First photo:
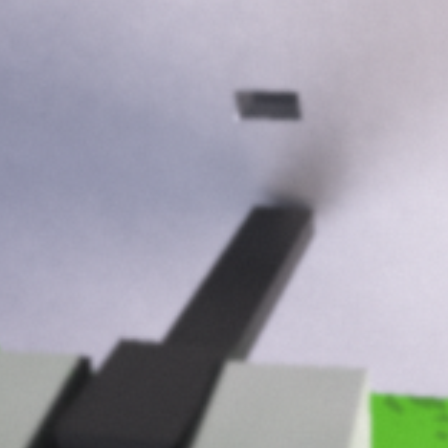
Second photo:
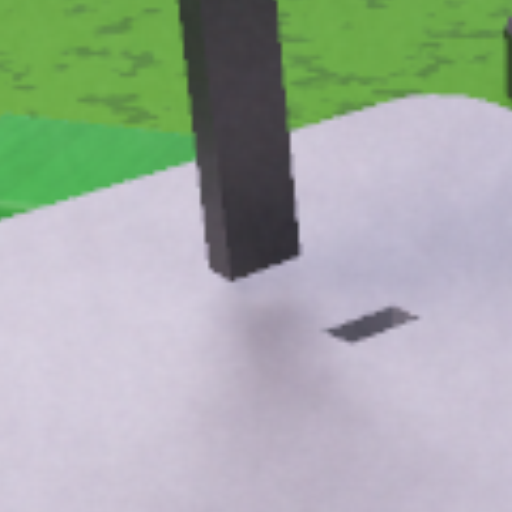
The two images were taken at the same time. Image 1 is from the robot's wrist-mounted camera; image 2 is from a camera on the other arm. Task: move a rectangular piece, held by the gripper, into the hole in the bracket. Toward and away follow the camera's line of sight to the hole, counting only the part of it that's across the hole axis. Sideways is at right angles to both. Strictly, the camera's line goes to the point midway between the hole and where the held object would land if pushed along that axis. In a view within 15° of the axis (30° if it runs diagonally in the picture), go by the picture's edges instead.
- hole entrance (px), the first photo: [267, 106]
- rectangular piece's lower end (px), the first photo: [284, 219]
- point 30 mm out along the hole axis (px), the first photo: [157, 232]
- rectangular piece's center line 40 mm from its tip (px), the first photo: [166, 413]
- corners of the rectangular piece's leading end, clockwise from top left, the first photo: [253, 205], [314, 210], [315, 234], [255, 229]
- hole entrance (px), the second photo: [371, 323]
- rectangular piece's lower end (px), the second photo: [255, 262]
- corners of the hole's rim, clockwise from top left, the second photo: [322, 330], [391, 305], [420, 317], [351, 342]
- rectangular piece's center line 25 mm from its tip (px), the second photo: [228, 13]
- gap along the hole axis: 2 mm
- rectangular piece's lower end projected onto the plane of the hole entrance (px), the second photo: [256, 280]
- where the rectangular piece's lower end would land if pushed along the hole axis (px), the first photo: [289, 212]
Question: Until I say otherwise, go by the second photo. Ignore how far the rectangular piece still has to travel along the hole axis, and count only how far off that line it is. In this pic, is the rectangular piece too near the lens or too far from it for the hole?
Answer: Too far
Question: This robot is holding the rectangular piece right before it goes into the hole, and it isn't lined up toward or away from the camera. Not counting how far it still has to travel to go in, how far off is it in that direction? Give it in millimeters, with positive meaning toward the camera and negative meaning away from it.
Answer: -11 mm
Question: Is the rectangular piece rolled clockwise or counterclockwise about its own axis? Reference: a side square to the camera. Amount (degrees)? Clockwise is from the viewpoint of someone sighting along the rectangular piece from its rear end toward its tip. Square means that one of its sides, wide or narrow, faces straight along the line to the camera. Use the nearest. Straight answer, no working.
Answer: counterclockwise, 33 degrees
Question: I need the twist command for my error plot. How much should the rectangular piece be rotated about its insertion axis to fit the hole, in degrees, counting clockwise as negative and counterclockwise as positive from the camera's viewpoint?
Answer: 5°
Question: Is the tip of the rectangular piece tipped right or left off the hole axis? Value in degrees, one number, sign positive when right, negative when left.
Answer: 1
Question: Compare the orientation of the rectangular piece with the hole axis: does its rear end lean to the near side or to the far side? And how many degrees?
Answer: near side, 5 degrees
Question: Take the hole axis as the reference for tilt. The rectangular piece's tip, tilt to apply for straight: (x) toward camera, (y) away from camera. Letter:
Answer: x
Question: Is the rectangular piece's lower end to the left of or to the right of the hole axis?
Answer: left
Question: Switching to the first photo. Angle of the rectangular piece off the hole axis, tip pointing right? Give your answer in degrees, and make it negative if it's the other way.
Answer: -1
